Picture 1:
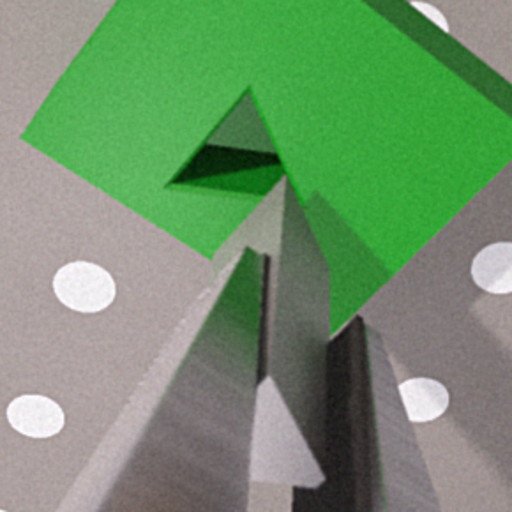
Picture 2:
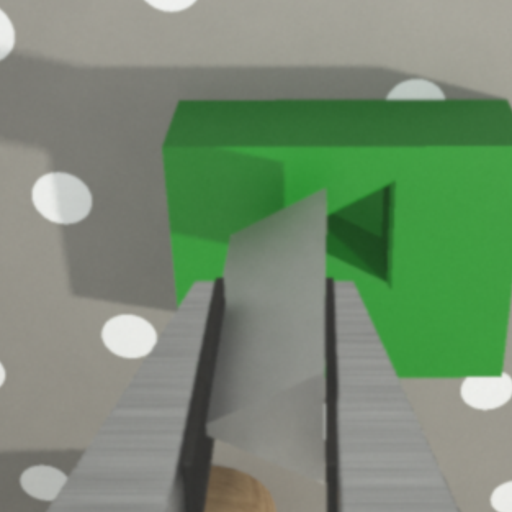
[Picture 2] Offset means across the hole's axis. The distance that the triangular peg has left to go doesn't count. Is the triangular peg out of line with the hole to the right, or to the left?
left
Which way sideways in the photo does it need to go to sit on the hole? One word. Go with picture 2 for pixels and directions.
right
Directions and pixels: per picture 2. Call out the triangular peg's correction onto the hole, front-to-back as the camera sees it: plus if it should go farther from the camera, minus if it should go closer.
+4.0 mm
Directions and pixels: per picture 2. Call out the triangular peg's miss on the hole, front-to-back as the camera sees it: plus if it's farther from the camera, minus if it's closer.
-4.0 mm
